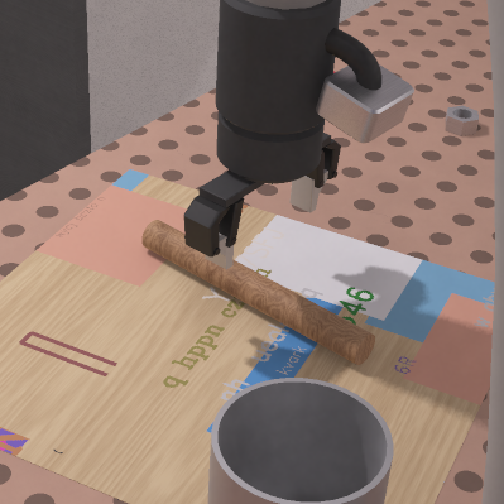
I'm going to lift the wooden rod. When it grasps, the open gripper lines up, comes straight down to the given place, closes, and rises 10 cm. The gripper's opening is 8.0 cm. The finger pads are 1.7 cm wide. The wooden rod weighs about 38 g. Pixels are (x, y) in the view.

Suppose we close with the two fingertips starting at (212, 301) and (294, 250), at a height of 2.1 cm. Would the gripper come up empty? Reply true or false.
true
